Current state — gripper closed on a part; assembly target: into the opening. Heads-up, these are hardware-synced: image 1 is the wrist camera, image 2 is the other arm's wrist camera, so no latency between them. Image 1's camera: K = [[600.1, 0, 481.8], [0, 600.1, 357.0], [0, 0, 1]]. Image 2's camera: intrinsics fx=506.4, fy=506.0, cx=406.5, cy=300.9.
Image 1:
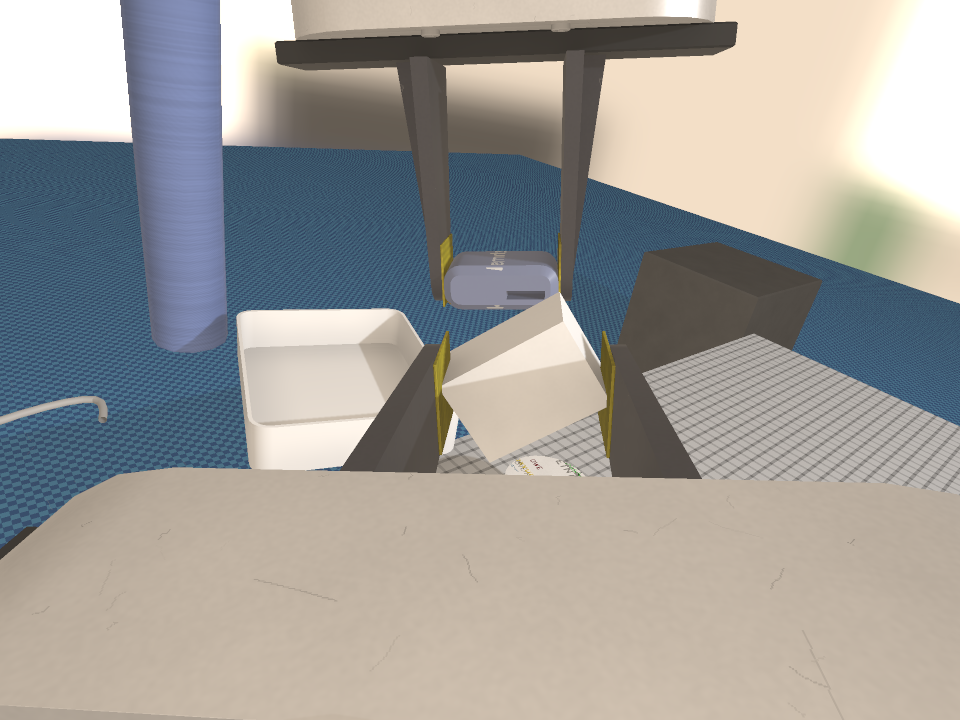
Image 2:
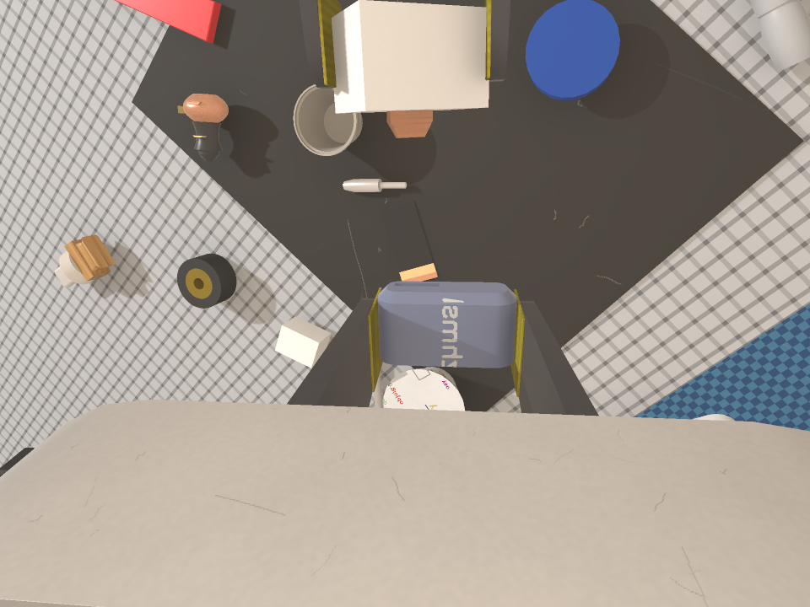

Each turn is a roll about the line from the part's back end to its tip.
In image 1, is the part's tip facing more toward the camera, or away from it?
Away
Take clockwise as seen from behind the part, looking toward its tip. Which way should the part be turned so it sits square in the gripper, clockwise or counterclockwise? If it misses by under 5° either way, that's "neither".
Clockwise
